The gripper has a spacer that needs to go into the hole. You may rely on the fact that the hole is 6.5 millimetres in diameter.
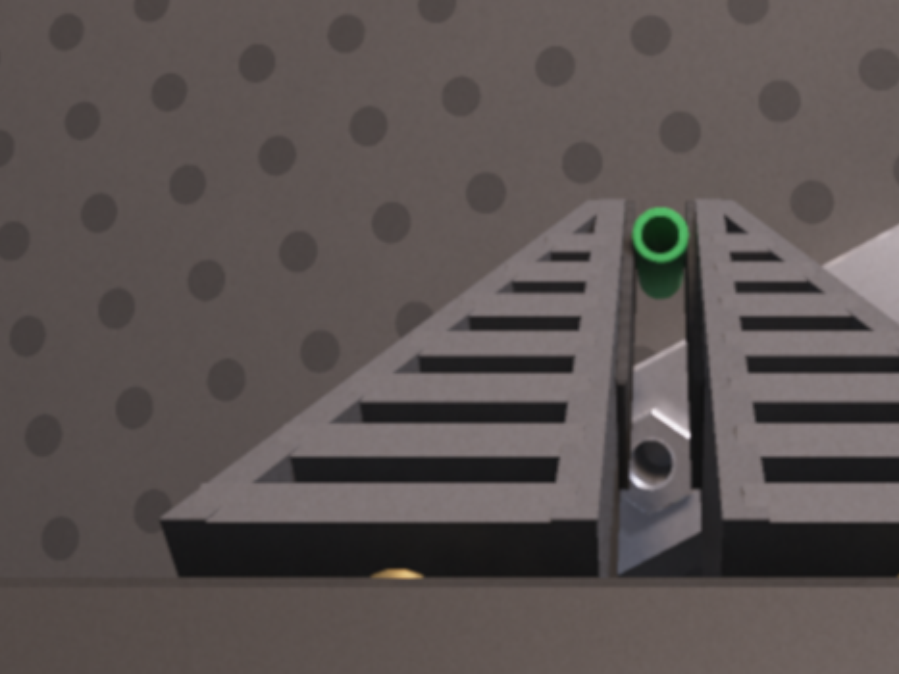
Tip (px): (660, 276)
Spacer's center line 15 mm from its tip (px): (660, 257)
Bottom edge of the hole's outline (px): (650, 486)
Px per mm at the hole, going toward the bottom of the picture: 7.0
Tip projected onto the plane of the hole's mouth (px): (671, 272)
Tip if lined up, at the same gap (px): (636, 486)

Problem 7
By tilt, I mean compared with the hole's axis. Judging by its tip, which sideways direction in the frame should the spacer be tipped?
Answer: Right

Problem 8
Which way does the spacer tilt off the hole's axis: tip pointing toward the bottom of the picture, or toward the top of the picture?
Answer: Down

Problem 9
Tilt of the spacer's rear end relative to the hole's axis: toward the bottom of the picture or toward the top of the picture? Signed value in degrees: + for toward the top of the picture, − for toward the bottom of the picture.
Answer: 12

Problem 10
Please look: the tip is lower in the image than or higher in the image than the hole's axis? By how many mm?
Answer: Higher, 28 mm

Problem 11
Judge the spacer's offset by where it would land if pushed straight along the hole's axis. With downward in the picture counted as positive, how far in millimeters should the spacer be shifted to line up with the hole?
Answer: +28 mm
